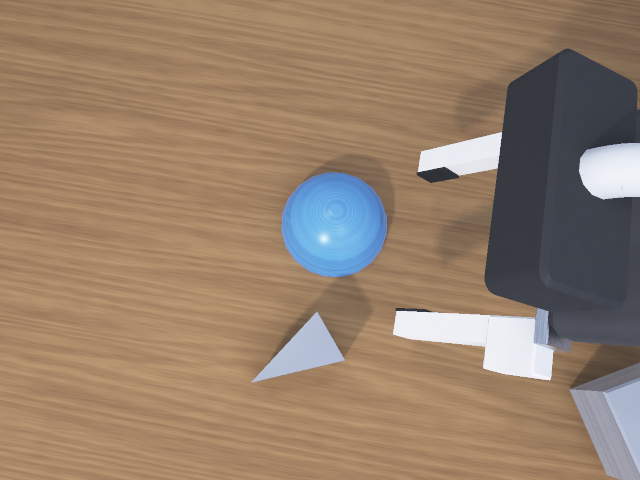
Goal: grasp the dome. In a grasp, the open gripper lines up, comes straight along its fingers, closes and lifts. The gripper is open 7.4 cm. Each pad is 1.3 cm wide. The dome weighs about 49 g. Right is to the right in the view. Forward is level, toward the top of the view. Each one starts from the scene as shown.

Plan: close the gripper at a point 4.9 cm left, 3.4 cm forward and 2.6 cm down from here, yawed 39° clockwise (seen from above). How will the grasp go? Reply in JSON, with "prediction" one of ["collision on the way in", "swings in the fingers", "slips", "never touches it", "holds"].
{"prediction": "slips"}

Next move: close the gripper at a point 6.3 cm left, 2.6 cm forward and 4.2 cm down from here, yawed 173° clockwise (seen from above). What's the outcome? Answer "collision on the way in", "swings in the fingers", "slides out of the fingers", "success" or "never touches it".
slides out of the fingers

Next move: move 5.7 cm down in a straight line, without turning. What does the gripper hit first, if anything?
The table

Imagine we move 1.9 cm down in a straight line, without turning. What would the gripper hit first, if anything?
Nothing
